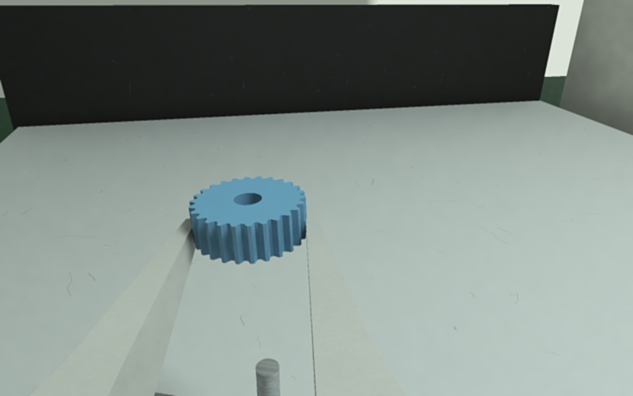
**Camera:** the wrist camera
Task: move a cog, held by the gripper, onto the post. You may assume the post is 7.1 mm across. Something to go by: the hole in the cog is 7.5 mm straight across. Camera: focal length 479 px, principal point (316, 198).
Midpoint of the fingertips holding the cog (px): (252, 221)
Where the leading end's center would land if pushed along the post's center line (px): (257, 354)
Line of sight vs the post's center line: 46 degrees
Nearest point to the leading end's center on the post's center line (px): (262, 243)
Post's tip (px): (267, 367)

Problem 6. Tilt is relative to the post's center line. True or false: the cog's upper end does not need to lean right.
false
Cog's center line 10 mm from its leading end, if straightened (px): (249, 200)
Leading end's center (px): (251, 233)

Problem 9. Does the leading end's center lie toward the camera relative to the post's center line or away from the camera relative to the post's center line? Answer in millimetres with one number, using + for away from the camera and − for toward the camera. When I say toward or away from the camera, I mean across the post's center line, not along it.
5.4

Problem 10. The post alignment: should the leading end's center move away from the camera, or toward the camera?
Toward
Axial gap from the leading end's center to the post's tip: 42.9 mm
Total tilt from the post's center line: 2 degrees
